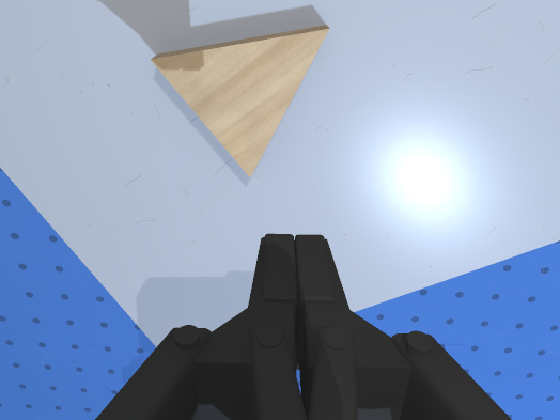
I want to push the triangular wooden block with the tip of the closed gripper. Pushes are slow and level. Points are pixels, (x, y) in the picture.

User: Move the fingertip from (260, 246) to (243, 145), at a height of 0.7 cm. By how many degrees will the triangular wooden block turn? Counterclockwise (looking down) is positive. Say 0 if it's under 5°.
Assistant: 0
